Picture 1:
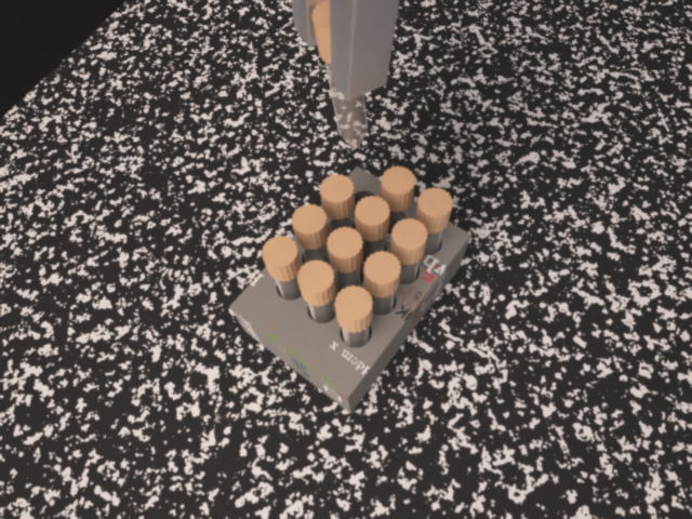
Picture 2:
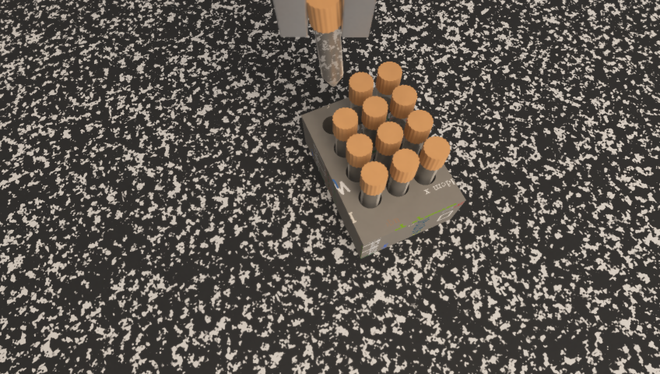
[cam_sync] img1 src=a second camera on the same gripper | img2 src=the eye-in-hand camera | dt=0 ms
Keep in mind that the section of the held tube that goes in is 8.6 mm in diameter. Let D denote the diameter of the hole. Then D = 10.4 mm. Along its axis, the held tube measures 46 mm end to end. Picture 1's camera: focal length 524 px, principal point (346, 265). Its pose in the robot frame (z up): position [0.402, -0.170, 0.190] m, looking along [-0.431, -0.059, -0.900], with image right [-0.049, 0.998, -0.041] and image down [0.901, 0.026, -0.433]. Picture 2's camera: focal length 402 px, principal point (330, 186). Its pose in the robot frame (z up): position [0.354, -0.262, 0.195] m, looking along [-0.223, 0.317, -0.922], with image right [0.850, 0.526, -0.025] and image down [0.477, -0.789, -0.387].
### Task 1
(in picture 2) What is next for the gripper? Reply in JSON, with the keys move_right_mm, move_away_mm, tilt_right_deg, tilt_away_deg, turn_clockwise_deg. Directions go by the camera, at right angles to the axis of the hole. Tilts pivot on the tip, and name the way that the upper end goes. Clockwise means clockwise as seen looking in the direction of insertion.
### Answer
{"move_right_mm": -0.8, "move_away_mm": 3.0, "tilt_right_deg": 3, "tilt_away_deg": 3, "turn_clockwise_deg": 0}
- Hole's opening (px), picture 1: (364, 202)
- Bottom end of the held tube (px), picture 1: (355, 145)
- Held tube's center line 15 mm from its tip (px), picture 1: (350, 110)
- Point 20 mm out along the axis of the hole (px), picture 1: (363, 170)
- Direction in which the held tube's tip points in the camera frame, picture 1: [0.12, 0.45, 0.89]
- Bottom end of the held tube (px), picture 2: (333, 84)
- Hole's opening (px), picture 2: (333, 125)
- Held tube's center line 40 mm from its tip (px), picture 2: (324, 10)
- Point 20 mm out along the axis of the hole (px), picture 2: (332, 101)
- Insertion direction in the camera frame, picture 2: [0.02, 0.39, 0.92]
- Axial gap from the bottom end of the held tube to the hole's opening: 35.6 mm
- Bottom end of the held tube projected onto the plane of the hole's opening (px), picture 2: (334, 130)
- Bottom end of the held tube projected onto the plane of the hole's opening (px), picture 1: (358, 208)
